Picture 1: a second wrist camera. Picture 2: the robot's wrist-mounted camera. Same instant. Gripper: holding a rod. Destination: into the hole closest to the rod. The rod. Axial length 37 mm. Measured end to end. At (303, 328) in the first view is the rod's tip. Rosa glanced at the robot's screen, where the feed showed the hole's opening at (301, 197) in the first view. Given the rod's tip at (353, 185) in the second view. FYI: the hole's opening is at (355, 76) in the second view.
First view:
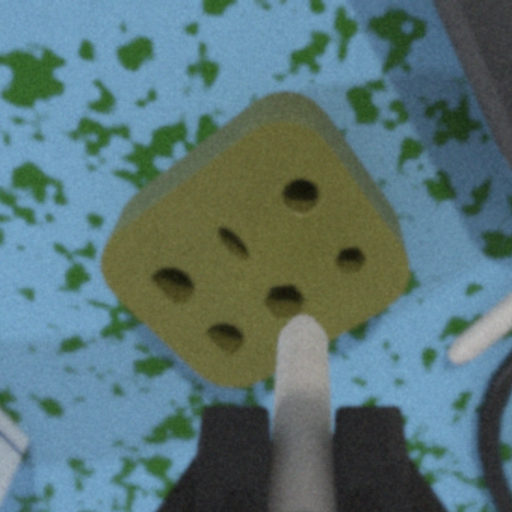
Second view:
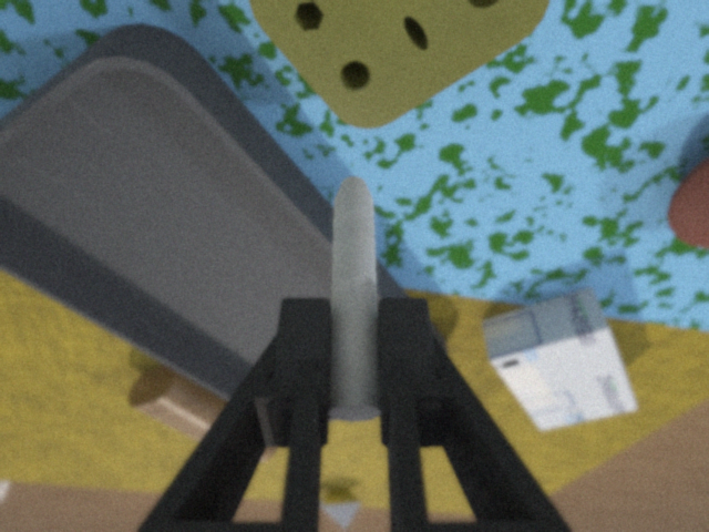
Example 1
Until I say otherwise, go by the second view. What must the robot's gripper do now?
Tilt the rod's back end 7 degrees closer to the camera, pivoting on its leading end. Shift the rod 1.2 mm farther from the camera. Then guide it straight in.

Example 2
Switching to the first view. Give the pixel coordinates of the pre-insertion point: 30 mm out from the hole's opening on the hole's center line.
(299, 290)

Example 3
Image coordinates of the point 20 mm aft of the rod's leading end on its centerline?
(302, 419)

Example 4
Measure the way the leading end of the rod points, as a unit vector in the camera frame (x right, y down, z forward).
[0.00, -0.51, 0.86]

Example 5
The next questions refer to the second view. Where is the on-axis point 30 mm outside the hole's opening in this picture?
(356, 163)

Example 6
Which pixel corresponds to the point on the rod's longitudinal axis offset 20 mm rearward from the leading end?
(354, 291)

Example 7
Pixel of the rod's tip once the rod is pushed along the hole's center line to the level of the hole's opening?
(353, 70)

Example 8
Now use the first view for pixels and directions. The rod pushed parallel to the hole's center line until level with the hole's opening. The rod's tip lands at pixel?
(303, 204)
